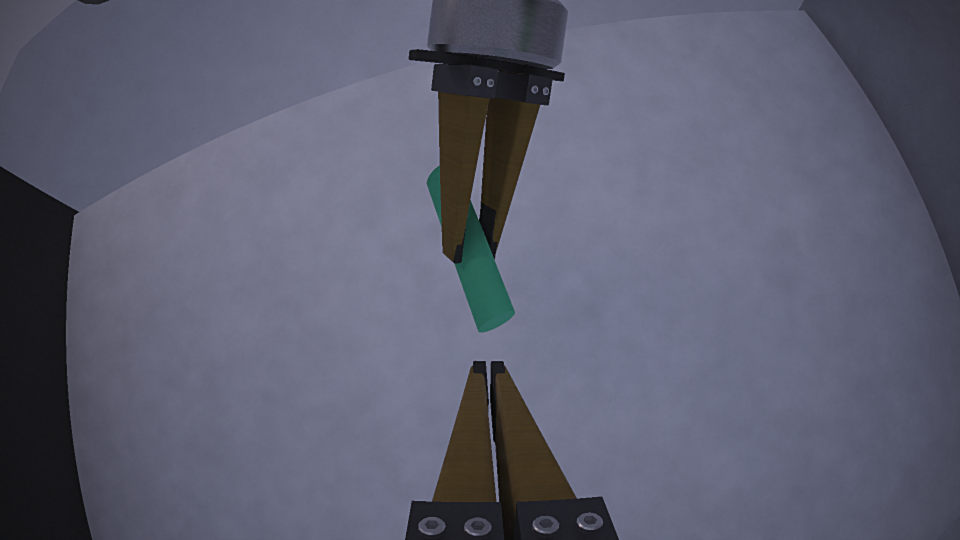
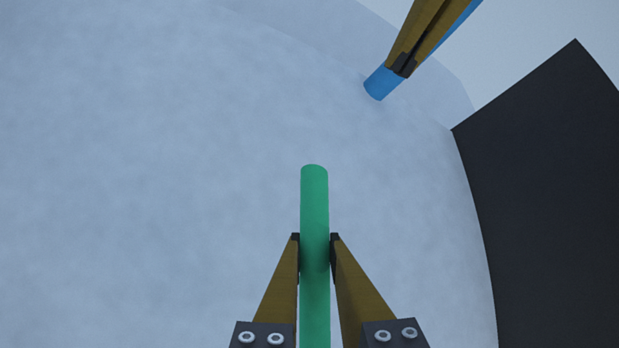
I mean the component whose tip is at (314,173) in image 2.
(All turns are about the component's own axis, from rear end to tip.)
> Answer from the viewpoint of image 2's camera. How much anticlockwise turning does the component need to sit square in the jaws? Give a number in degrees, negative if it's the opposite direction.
-13
